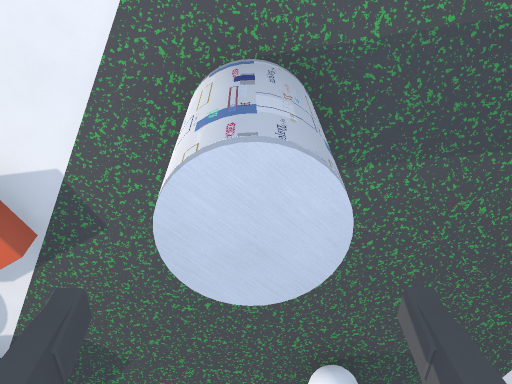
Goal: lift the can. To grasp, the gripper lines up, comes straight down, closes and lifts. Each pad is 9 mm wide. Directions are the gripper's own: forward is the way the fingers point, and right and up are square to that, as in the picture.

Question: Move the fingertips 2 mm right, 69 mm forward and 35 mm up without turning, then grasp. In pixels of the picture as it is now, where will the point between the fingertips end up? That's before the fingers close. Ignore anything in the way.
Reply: (251, 101)

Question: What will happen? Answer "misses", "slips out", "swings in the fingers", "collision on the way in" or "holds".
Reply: slips out

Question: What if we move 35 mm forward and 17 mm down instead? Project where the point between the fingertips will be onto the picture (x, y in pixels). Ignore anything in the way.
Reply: (246, 267)

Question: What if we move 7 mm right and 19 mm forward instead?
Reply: (266, 259)
